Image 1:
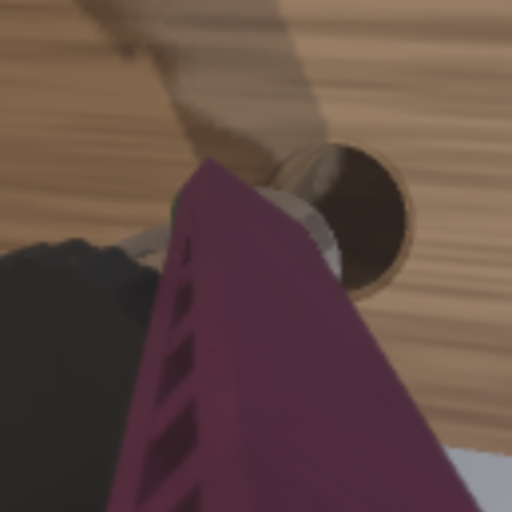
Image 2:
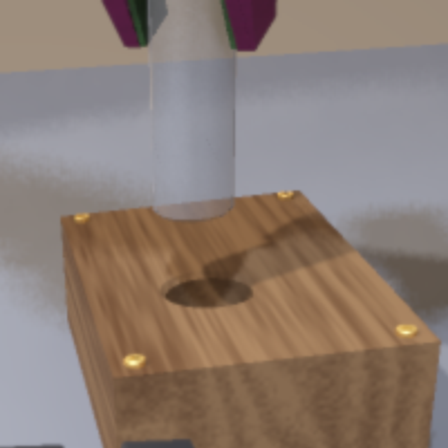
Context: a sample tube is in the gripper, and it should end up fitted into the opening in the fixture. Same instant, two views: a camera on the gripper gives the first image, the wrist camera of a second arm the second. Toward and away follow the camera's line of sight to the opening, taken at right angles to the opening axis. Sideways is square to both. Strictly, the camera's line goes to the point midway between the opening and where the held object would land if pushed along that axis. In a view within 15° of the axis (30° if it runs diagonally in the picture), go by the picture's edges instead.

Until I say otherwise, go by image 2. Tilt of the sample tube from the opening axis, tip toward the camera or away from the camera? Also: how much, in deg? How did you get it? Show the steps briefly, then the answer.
If it were straight, the sample tube would be seen about 72° from end-on
It's seen about 70° from end-on
Its rear end leans 72 - 70 = 2° toward the camera, so its tip points away from the camera
Answer: 2° away
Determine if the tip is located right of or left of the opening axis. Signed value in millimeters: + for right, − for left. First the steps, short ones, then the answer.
Tip at (193, 209), opening at (209, 288)
Gap along the axis ≈ 18.8 mm
Pushed straight in, it lands at (193, 286)
Its miss has a component of 15.5 px left
Scale that way ≈ 4.18 px/mm
Offset = 15.5 / 4.18 = 3.7 mm
Answer: -3.7
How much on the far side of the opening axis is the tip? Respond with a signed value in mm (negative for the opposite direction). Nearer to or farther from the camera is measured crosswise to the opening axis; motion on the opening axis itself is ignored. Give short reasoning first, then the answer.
Image 2: tip at (193, 209), opening at (209, 288)
Image 1: tip at (268, 262), opening at (328, 220)
Let g be the gap along the axis, d the offset away from image 2's camera, and s the offset to the right in image 2
s ≈ -3.7 mm
In image 2 it looks 18.2 mm out along the axis: 0.93 g + 0.37 d = 18.2
In image 1 it looks 1.4 mm across the axis (down is positive): -0.66 d - 0.75 s = 1.4
Solving: g = 18.7 mm, d = 2.1 mm
Answer: +2.1
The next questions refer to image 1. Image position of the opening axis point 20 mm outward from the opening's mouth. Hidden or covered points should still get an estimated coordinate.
(287, 239)
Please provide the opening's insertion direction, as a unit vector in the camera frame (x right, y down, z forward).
[0.37, -0.11, 0.92]
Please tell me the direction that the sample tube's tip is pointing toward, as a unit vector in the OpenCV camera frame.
[0.34, -0.12, 0.93]
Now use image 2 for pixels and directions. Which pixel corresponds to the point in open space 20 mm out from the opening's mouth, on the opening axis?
(209, 206)
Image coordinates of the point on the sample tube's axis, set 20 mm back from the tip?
(192, 122)
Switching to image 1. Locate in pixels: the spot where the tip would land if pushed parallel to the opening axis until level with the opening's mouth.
(307, 241)
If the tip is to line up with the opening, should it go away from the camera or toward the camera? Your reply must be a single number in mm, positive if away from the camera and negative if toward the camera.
-4.0
